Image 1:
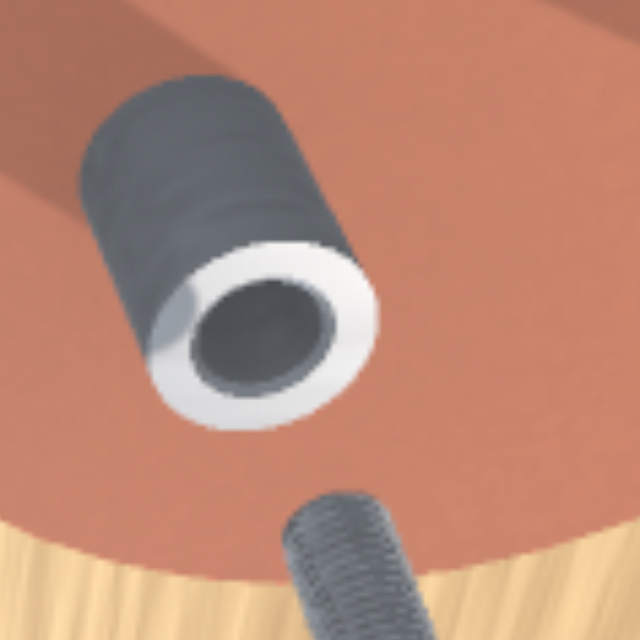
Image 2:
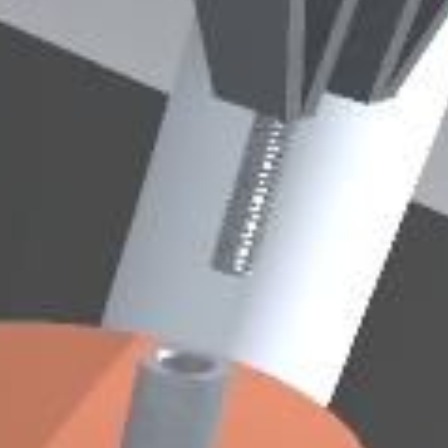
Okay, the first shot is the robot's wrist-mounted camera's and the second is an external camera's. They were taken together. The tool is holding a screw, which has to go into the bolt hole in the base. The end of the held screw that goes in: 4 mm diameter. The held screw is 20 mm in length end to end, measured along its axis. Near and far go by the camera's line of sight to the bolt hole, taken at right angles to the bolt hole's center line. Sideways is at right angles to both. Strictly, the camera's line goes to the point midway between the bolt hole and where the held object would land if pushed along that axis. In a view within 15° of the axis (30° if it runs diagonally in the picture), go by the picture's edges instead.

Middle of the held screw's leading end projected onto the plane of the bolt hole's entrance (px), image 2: (209, 359)
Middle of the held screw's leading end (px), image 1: (335, 529)
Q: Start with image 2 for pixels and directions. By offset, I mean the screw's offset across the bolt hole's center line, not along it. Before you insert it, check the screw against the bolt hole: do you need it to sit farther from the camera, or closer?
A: Closer
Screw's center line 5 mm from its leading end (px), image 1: (367, 618)
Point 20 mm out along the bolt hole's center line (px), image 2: (231, 159)
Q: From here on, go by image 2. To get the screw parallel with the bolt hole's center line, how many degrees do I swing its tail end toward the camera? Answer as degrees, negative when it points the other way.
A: -1
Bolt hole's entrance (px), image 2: (185, 361)
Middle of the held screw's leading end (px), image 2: (231, 267)
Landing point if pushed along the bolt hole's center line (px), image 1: (271, 389)
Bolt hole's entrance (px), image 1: (262, 338)
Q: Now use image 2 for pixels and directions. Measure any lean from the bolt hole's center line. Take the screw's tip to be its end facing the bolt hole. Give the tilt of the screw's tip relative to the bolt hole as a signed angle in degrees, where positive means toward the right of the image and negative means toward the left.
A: -3°
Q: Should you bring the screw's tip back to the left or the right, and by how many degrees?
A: The right, 3°
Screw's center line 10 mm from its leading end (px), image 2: (262, 165)
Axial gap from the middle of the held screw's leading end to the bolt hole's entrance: 9 mm
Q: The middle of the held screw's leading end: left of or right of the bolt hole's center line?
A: Right
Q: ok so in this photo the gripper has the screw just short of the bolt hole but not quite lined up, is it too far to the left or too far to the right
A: too far to the right
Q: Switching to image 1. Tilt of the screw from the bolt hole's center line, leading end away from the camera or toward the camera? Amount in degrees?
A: 2° toward
